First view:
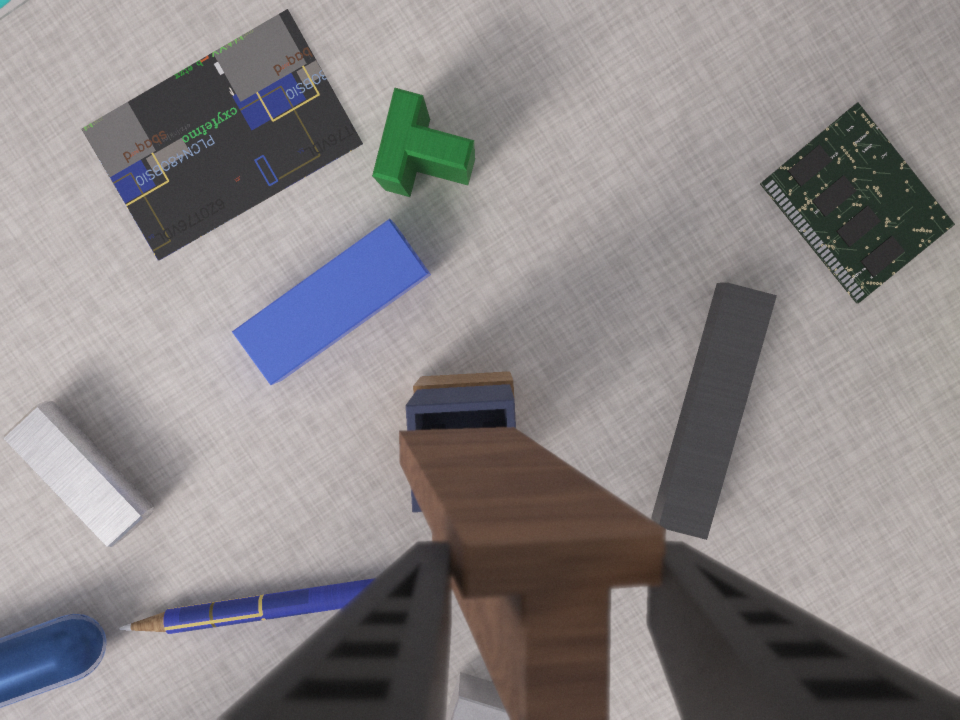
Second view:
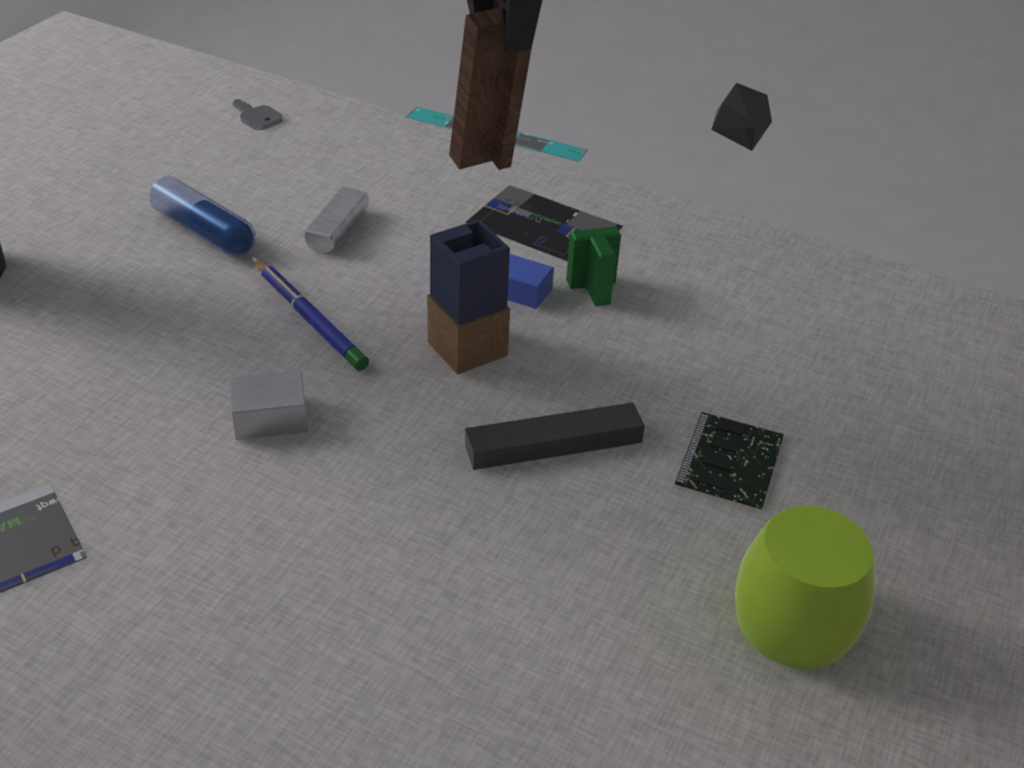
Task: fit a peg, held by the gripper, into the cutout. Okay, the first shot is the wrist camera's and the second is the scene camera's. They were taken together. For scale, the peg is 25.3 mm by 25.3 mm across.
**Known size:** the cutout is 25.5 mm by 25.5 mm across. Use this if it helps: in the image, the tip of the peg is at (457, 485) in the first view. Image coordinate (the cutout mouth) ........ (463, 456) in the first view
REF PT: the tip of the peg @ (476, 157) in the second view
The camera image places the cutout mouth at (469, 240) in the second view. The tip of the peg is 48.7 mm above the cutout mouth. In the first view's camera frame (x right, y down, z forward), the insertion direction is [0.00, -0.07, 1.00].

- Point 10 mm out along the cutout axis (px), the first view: (462, 463)
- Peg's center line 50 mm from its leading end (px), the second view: (488, 74)
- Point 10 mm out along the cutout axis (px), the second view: (470, 224)
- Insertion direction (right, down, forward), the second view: [-0.04, 0.75, 0.66]
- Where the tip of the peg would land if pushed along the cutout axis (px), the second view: (474, 239)
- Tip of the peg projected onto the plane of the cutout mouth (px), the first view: (462, 445)

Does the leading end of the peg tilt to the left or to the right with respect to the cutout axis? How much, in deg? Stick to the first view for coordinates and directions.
Left, 11 deg

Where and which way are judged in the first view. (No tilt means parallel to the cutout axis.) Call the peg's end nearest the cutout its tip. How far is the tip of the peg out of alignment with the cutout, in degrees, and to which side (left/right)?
11 degrees, left

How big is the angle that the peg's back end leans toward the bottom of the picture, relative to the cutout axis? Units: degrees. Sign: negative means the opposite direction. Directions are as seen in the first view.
0

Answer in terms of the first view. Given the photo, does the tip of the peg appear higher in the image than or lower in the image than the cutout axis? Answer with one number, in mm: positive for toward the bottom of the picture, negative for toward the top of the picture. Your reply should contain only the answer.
-3.1

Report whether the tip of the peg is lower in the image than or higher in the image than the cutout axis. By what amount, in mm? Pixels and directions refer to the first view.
Higher, 3.1 mm

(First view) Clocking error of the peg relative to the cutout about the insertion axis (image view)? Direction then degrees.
CW 3 deg

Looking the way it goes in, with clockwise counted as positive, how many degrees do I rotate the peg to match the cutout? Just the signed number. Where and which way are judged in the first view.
-3

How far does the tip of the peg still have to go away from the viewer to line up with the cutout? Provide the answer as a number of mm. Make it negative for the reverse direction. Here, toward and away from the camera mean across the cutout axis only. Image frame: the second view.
-1.6
